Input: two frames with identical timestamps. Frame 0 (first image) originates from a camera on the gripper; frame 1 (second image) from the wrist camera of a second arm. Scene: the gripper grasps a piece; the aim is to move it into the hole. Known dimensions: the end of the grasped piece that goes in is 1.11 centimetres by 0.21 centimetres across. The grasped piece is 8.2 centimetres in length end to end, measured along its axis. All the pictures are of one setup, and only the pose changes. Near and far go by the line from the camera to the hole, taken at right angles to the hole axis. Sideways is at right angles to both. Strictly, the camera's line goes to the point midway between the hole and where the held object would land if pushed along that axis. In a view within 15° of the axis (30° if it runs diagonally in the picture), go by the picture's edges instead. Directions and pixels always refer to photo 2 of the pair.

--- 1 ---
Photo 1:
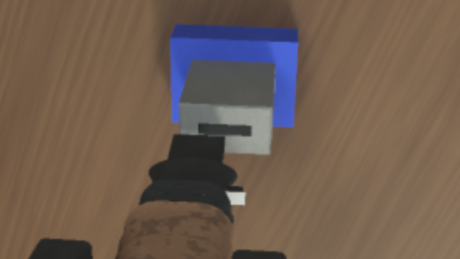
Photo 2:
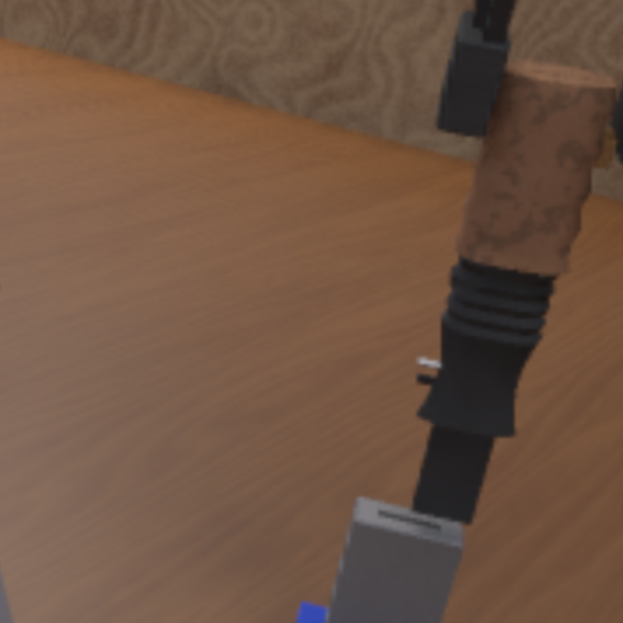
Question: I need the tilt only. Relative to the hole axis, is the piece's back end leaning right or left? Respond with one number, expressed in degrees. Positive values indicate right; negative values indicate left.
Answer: -1

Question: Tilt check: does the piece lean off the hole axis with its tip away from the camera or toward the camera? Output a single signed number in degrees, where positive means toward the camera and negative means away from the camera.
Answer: -2

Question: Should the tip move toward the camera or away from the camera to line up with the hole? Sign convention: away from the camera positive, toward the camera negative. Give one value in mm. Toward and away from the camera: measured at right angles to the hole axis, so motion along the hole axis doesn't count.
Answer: -2.3

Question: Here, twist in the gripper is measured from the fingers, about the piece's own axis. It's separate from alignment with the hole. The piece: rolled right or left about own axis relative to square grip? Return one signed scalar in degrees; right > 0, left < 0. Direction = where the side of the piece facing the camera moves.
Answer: 0

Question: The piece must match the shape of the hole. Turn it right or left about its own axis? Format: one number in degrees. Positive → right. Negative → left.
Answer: 1

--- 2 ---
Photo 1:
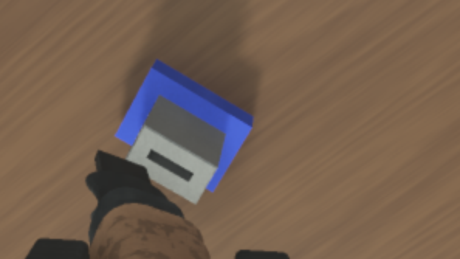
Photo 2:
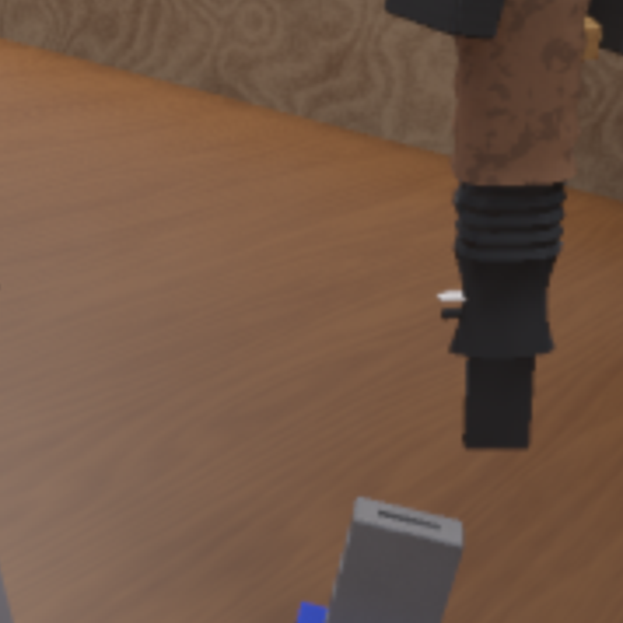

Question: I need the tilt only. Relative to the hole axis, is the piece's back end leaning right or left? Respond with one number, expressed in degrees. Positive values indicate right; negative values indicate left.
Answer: -11

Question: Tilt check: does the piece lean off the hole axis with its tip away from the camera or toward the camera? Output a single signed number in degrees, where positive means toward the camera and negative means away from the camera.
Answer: -8

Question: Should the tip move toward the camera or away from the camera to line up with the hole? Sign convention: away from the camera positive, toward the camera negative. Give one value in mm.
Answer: 0.3

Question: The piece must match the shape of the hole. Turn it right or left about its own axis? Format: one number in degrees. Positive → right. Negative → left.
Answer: -6

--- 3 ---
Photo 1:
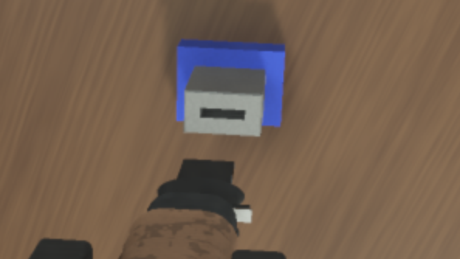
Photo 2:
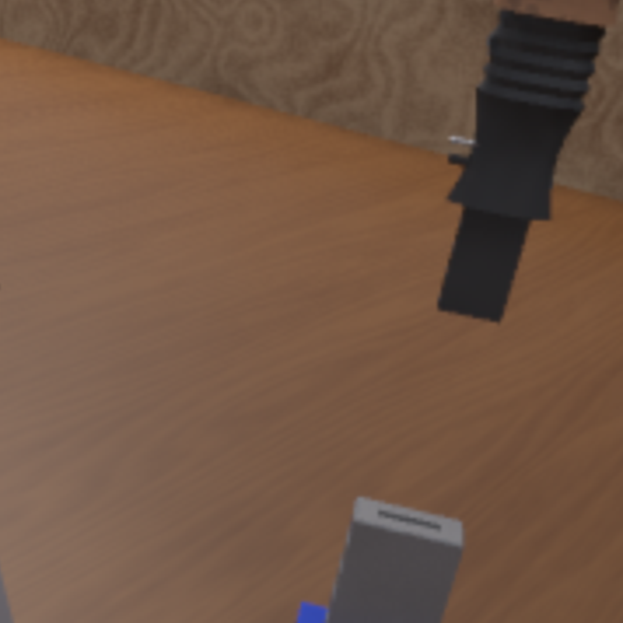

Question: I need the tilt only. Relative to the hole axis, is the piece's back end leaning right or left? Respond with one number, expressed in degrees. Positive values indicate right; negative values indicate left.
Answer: 0

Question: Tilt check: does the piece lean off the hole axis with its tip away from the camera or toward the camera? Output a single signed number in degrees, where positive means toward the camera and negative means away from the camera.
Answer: 0

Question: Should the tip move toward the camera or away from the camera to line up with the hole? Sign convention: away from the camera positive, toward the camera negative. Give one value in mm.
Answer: 0.0

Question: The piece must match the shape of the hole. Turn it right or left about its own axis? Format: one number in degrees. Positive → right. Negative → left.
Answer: 0
